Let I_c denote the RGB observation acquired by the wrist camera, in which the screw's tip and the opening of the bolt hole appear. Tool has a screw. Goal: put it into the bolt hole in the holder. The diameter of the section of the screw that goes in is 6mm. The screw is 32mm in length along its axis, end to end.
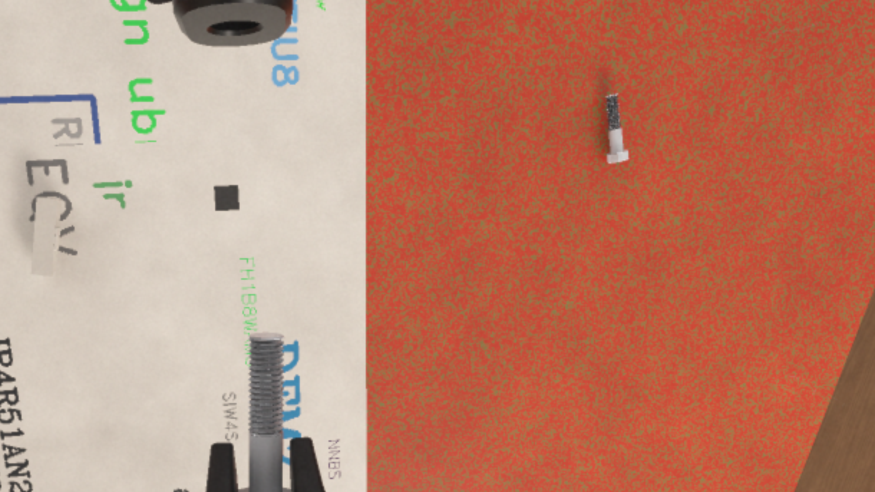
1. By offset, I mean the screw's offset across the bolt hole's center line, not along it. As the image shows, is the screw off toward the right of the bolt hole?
Yes
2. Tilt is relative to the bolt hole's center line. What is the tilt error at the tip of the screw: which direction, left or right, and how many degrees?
Right, 4°
